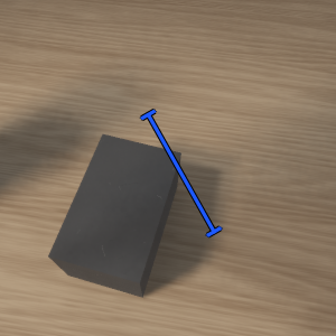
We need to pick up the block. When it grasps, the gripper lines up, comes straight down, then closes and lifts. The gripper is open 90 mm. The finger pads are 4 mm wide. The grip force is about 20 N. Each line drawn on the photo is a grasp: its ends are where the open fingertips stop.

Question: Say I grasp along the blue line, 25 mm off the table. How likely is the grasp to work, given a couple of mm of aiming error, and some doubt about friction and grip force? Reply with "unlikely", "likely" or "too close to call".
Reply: unlikely
